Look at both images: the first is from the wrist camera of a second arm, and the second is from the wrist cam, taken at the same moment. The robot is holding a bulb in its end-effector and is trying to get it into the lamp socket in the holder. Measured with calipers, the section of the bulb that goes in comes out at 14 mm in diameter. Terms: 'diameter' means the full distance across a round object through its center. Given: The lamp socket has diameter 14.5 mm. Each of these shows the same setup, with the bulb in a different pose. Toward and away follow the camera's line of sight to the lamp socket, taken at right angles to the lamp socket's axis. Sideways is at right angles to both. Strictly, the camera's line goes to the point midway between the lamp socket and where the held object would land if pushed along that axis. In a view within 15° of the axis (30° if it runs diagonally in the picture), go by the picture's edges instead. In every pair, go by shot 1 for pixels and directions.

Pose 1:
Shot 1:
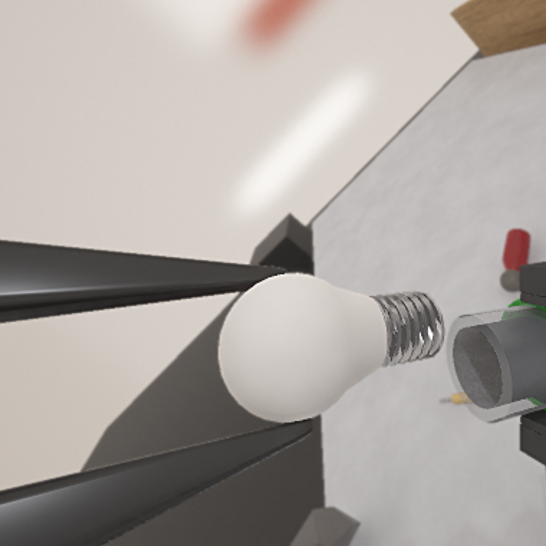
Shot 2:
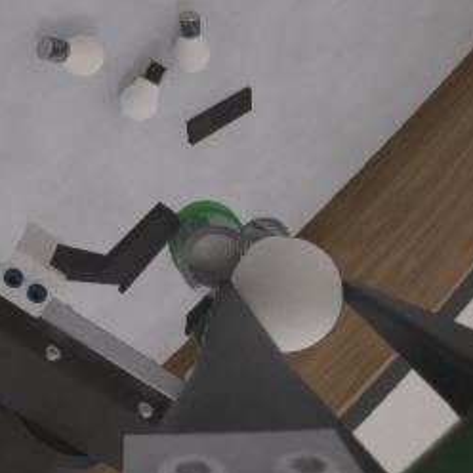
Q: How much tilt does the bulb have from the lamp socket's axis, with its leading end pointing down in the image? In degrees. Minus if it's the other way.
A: 0

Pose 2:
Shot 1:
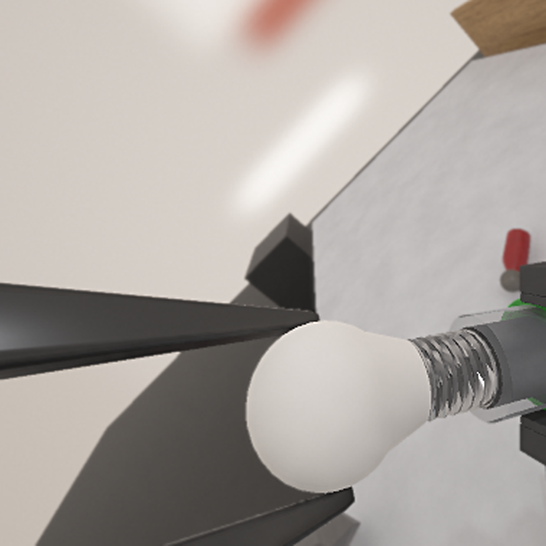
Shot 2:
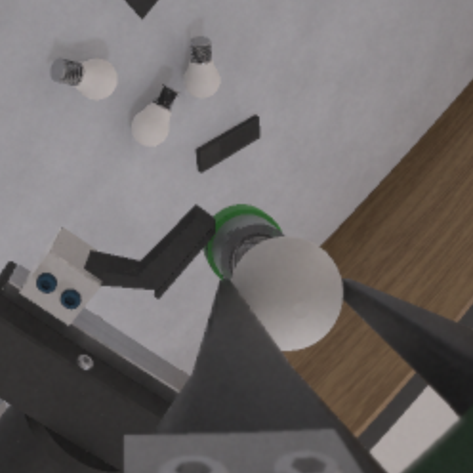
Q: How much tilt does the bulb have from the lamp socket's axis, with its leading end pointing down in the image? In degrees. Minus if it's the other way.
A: 0

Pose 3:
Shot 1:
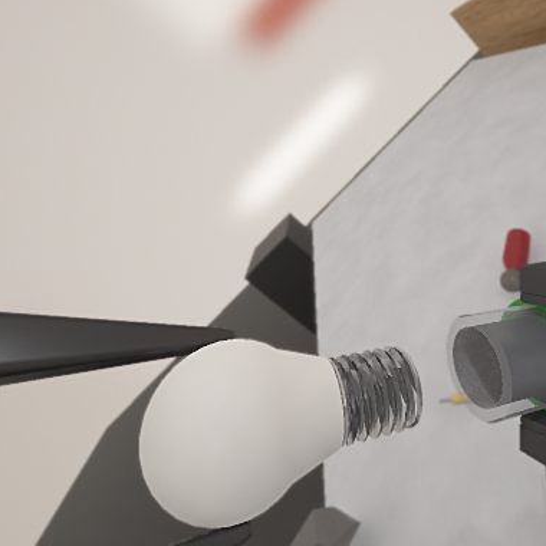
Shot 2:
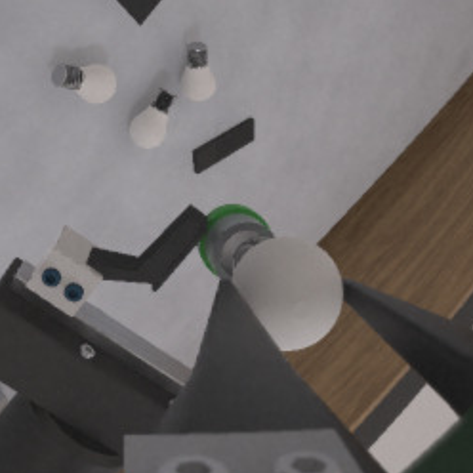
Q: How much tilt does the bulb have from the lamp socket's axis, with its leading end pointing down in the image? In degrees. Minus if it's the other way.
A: 0

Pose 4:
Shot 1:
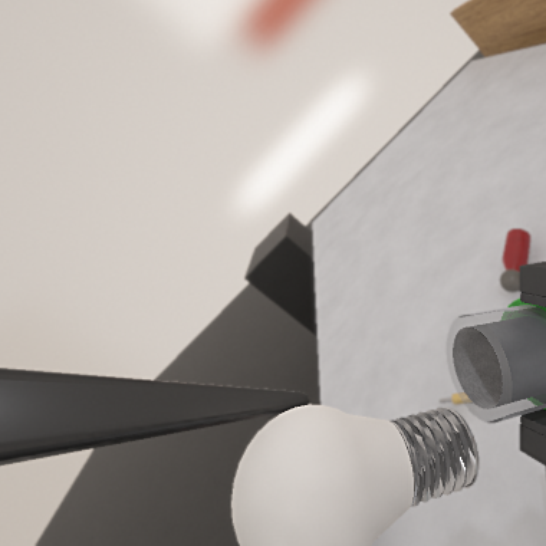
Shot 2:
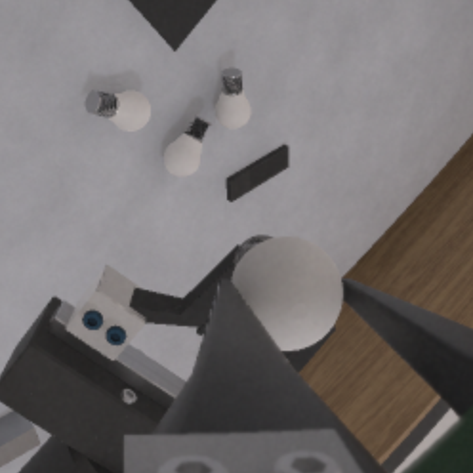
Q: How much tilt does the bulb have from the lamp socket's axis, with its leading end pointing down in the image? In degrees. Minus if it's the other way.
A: 1

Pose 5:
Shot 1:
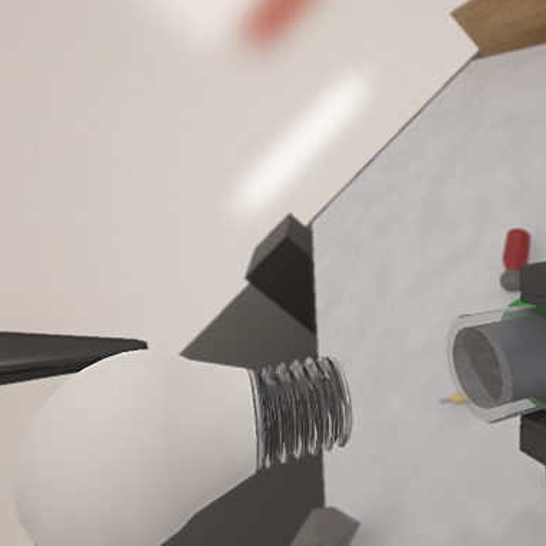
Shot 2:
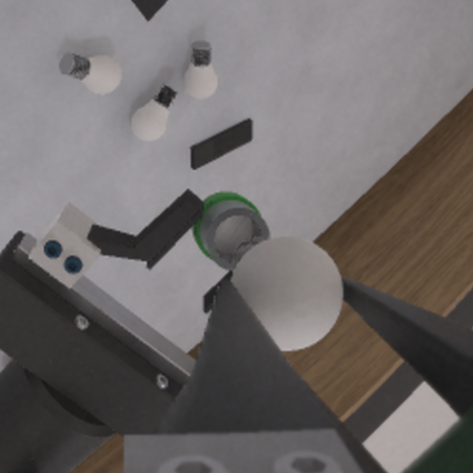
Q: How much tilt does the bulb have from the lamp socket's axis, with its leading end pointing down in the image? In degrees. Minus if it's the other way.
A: 0
